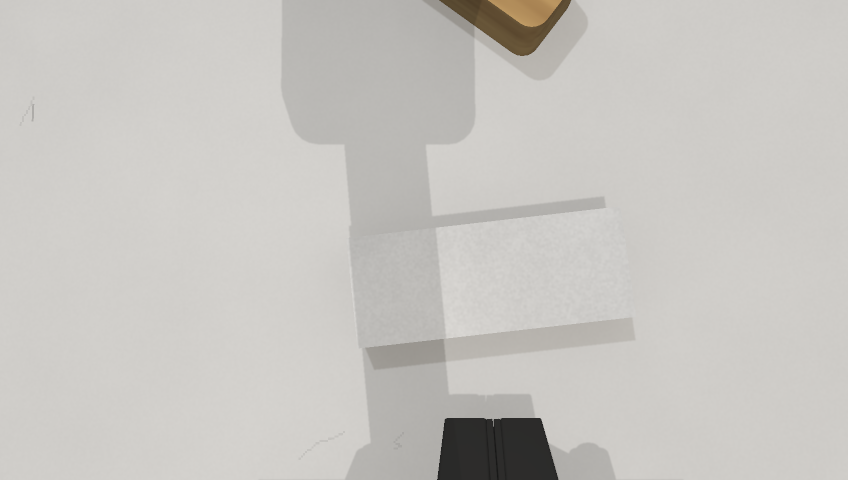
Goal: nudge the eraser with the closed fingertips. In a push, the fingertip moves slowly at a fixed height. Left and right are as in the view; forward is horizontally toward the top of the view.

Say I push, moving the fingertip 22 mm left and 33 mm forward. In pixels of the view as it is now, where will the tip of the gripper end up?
[381, 269]

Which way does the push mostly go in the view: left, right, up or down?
up

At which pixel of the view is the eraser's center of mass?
[487, 278]

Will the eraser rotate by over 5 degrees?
Yes.
